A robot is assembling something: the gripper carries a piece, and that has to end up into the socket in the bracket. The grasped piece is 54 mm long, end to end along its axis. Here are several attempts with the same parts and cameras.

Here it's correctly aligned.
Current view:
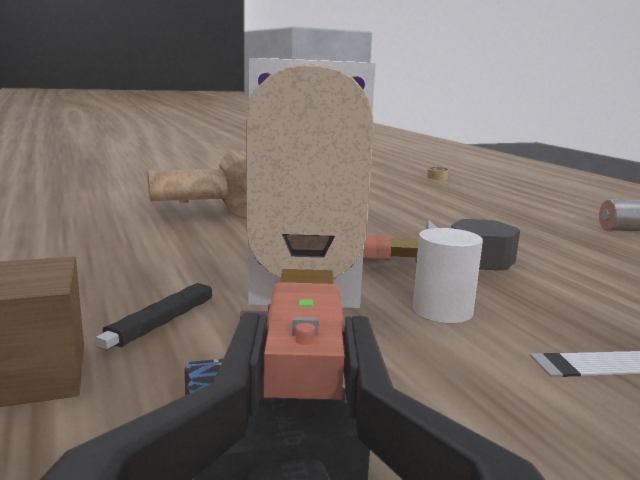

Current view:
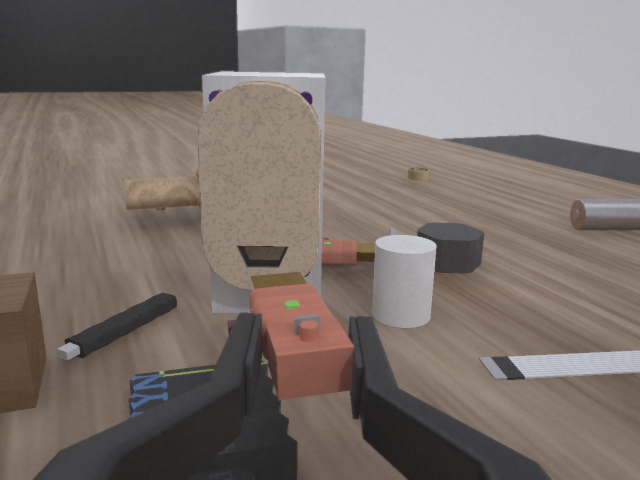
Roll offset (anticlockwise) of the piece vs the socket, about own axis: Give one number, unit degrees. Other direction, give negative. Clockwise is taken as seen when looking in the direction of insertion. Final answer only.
2
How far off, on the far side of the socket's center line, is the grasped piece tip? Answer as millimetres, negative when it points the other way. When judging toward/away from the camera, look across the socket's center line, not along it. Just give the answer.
-6.1
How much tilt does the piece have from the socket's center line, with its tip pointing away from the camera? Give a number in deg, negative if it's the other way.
5
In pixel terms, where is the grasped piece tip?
(275, 282)
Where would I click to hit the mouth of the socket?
(262, 256)

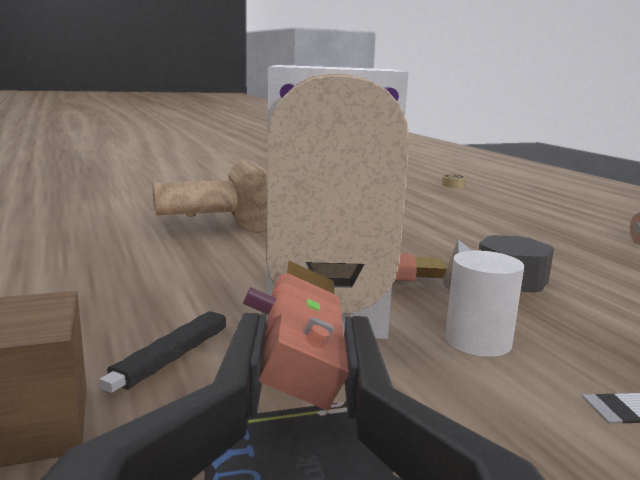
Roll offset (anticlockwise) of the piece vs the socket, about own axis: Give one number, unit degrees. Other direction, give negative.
-24
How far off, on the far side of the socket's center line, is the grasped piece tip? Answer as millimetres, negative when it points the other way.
-2.7
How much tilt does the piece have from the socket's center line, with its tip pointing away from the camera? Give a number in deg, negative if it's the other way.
0
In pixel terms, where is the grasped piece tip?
(307, 278)
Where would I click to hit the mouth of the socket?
(334, 275)
